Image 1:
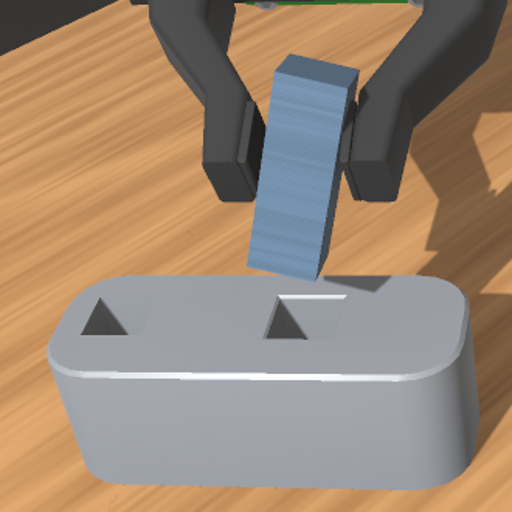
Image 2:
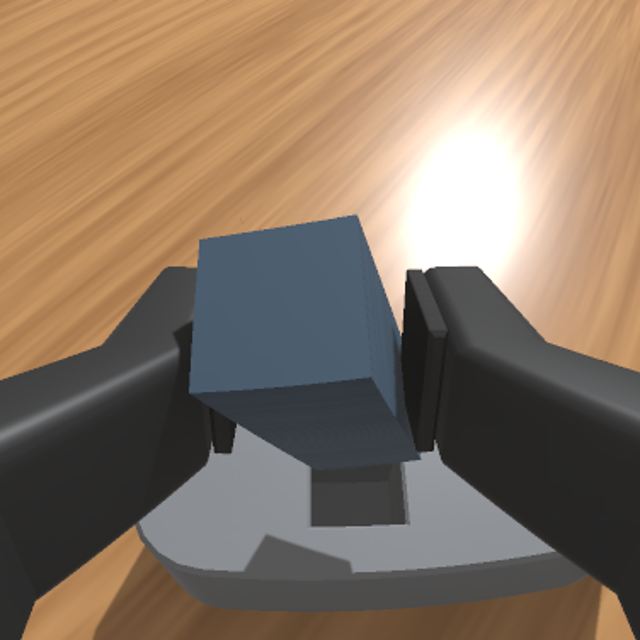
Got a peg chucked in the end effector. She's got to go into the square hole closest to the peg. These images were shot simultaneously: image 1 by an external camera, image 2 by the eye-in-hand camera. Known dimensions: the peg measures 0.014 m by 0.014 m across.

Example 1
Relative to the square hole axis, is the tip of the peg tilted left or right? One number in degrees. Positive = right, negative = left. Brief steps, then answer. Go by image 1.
Tip at [288, 261]
30 mm back along its center line: [310, 122]
If it were straight, that would be at [262, 133]
The difference has a component of 48.9 px right
At about 5.23 px/mm, that's 48.9 / 5.23 = 9.3 mm
Its top leans asin(9.3 / 30) = 18° that way, so its tip points left
So: -18
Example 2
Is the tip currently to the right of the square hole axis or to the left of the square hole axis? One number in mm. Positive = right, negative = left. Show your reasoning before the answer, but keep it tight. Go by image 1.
Tip at [288, 261], square hole at [305, 316]
Gap along the axis ≈ 17.0 mm
Pushed straight in, it lands at [301, 326]
Its miss has a component of 5.9 px left
Scale that way ≈ 4.72 px/mm
Offset = 5.9 / 4.72 = 1.3 mm
So: -1.3
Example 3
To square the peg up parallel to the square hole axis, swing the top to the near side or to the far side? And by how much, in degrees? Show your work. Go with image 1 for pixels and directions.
If it were straight, the peg would be seen about 56° from end-on
It's seen about 66° from end-on
Its top leans 66 - 56 = 10° to the far side, so its tip points to the near side
So: 10 degrees to the near side
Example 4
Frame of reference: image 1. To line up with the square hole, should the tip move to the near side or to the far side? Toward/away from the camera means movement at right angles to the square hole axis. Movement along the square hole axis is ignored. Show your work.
Image 1: tip at [288, 261], square hole at [305, 316]
Image 2: tip at [364, 417], square hole at [356, 483]
Let g be the gap along the axis, d the offset away from image 1's camera, and s the offset to the right in image 1
s ≈ -1.2 mm
In image 1 it looks 11.7 mm out along the axis: 0.8 g + 0.6 d = 11.7
In image 2 it looks 9.4 mm out along the axis: 0.37 g - 0.81 d - 0.46 s = 9.4
Solving: g = 17.0 mm, d = -3.2 mm
So: Far side
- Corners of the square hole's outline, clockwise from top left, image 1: [279, 296], [343, 296], [331, 337], [265, 337]
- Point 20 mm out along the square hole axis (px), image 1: [290, 239]
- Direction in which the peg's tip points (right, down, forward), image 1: [-0.21, 0.87, 0.46]
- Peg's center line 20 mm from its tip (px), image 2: [332, 376]
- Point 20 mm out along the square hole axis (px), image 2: [366, 429]
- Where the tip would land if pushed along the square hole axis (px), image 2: [357, 464]
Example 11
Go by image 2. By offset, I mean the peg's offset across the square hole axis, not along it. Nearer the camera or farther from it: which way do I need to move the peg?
Nearer the camera.
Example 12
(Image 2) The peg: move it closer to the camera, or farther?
Closer
